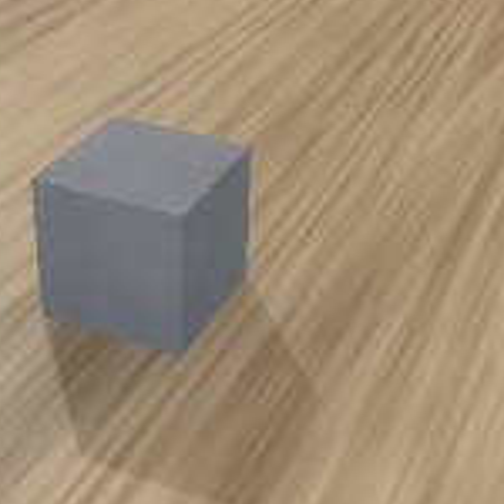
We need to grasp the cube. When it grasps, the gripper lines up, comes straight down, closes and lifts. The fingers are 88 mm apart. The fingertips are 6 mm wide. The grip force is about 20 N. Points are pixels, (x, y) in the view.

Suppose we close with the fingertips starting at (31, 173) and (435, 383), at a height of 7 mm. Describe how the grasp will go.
It's held firmly, and lifts cleanly.
